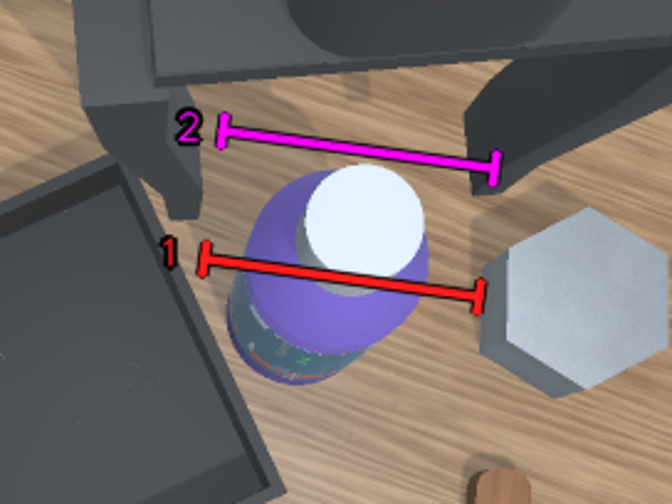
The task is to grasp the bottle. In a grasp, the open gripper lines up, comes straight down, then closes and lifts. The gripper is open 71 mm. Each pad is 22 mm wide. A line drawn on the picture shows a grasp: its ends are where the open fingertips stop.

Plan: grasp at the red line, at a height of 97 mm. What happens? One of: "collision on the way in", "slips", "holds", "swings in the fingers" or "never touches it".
holds
